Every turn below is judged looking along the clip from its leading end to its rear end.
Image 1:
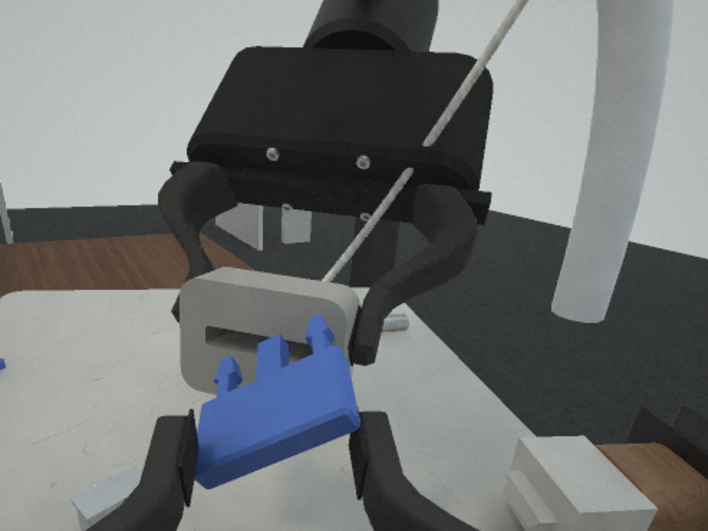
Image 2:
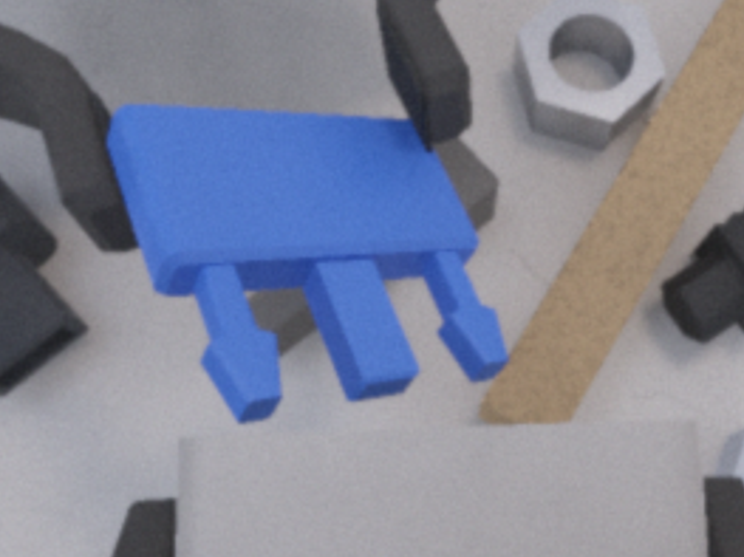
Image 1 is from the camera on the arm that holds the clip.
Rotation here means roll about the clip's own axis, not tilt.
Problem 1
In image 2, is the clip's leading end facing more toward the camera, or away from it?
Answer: toward
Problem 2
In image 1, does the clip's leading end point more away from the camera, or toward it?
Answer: away
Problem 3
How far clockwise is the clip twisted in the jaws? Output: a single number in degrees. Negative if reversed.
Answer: 30
